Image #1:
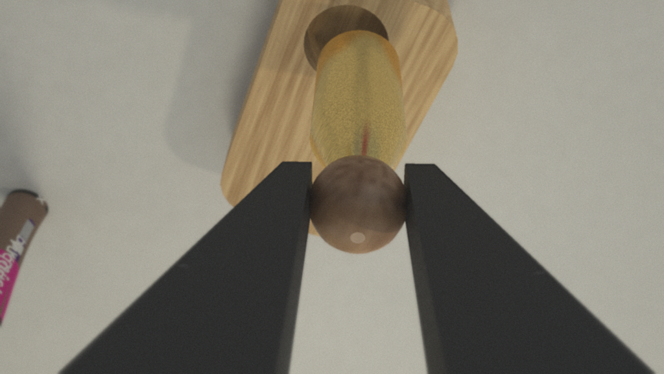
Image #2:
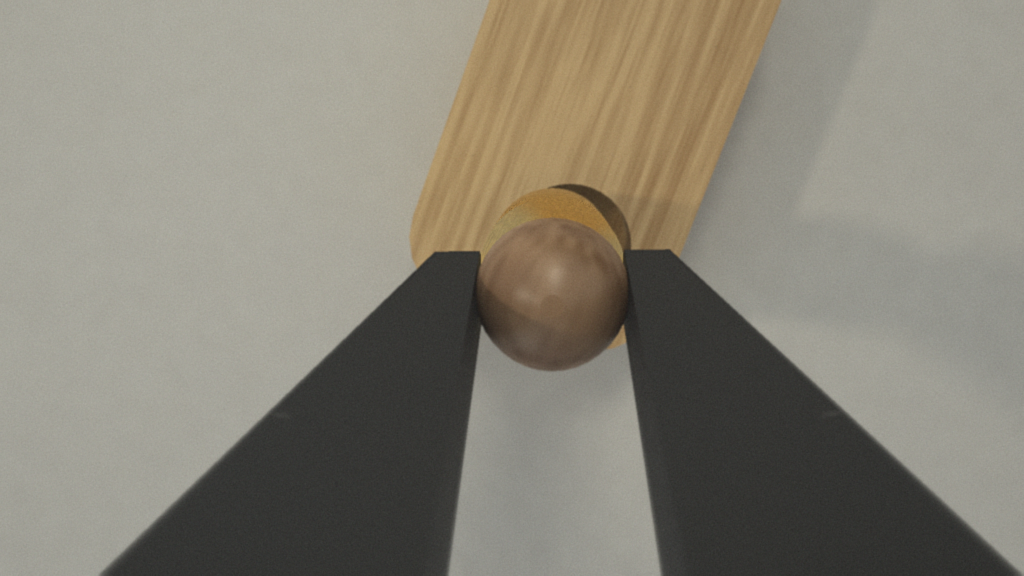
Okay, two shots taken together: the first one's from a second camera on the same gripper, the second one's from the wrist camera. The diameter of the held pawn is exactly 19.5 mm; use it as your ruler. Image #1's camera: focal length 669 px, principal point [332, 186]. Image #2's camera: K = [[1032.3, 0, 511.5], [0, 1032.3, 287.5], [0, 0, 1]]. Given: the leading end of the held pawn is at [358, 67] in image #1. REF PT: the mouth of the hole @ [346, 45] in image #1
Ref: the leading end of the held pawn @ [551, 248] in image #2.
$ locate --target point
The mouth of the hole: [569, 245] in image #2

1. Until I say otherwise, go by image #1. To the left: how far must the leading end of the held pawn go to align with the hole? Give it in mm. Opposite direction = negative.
3.1
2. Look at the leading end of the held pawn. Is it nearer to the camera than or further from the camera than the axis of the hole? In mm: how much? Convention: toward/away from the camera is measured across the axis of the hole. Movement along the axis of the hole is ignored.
Further, 0.6 mm
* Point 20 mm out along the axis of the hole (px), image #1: [344, 86]
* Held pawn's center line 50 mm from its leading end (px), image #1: [357, 204]
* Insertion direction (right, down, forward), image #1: [0.03, -0.62, 0.78]
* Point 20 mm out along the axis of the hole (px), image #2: [571, 258]
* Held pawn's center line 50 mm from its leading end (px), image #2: [552, 294]
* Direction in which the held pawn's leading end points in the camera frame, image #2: [0.04, -0.14, 0.99]
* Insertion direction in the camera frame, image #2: [0.04, -0.14, 0.99]
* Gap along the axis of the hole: 10.2 mm
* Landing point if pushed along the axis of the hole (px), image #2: [551, 242]
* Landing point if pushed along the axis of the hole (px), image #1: [358, 47]
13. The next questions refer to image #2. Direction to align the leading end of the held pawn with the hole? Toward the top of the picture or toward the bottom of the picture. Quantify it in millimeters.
Down, 0.5 mm
